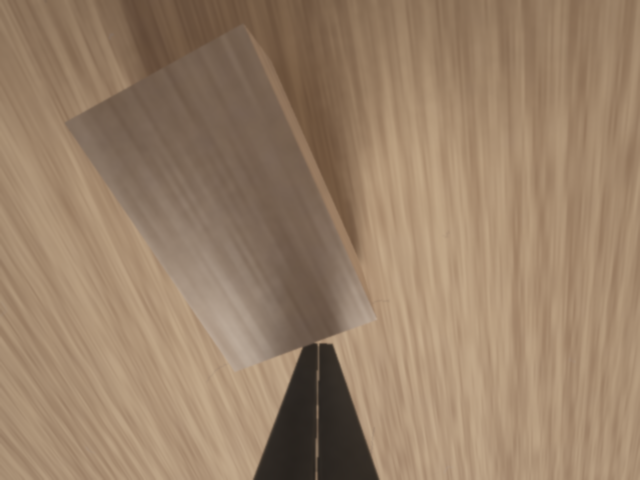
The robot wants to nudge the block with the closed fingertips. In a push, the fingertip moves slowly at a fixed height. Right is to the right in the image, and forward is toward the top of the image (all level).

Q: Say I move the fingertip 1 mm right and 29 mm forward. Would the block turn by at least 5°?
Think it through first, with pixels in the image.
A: The push goes from (318, 364) to (320, 281).
In the image, it goes mostly up.
The center of mass is at (253, 213).
The push's line passes right of the center of mass.
Pushing up, right of the center of mass, turns it counterclockwise.
Answer: Yes
